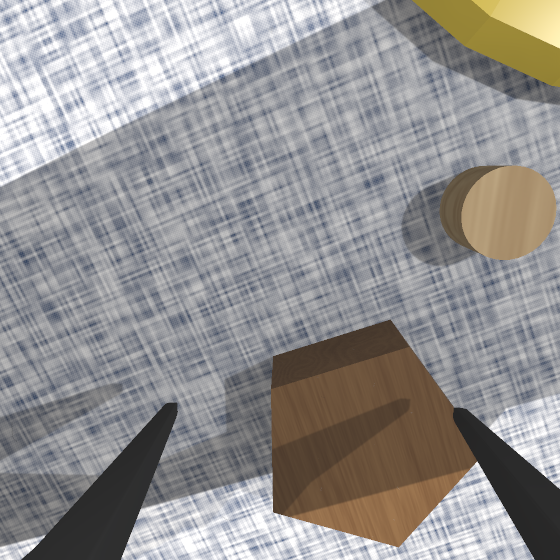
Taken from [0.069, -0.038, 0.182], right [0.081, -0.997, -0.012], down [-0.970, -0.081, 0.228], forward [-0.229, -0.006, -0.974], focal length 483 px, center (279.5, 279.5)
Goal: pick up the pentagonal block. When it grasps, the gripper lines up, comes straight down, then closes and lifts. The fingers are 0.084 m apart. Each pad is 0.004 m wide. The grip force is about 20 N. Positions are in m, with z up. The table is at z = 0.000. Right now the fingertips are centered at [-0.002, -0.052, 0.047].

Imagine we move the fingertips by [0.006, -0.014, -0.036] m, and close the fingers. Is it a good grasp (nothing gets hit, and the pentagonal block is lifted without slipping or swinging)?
No
